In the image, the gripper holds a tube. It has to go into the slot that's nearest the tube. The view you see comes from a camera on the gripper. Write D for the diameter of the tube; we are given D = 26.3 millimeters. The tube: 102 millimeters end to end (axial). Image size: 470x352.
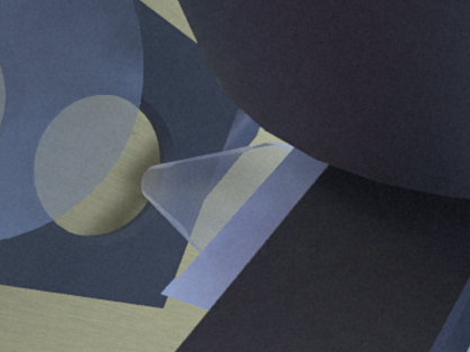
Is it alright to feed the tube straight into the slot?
Yes. It's lined up and straight, so guide it straight in.
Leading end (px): (155, 182)
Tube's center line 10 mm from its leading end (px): (200, 196)
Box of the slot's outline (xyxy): [39, 96, 169, 238]
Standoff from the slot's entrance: 10.4 mm
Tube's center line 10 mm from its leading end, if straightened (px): (200, 196)
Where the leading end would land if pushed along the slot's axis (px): (111, 169)
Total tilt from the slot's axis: 0°
